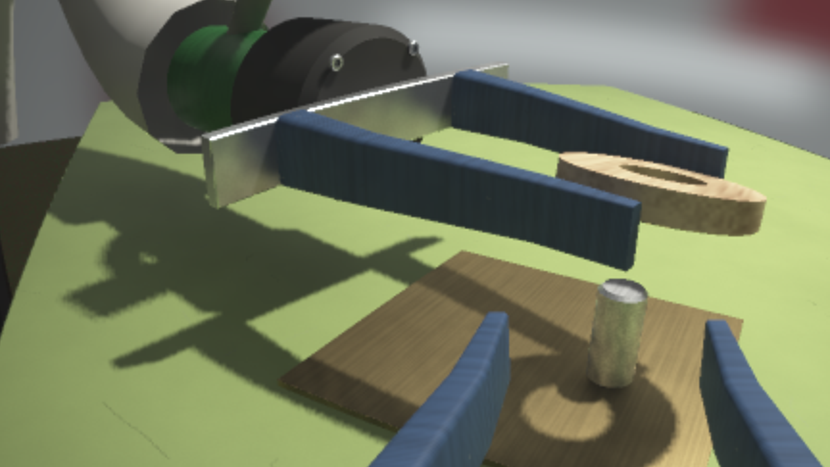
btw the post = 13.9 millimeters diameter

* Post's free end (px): (623, 287)
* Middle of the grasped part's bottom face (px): (656, 206)
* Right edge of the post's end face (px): (644, 290)
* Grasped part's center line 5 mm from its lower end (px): (660, 187)
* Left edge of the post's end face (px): (602, 283)
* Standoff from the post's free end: 25 mm
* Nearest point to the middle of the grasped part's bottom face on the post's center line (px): (637, 200)
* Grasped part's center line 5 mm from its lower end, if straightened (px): (660, 187)
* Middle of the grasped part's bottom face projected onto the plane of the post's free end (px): (642, 293)

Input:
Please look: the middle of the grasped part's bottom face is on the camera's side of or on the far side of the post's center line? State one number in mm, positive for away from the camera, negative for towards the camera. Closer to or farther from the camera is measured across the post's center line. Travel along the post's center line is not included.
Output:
-2

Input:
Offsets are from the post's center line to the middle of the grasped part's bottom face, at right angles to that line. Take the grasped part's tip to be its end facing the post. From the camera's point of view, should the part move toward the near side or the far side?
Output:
Toward the far side.

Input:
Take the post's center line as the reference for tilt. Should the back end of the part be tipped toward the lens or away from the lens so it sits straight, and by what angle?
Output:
Toward the lens, 8°

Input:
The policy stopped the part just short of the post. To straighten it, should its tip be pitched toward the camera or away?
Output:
Its tip should be pitched away from the camera.

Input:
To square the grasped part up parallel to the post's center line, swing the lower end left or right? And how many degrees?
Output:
Right, 2°

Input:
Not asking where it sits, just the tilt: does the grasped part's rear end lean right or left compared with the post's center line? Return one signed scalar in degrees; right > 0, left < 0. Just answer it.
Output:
2
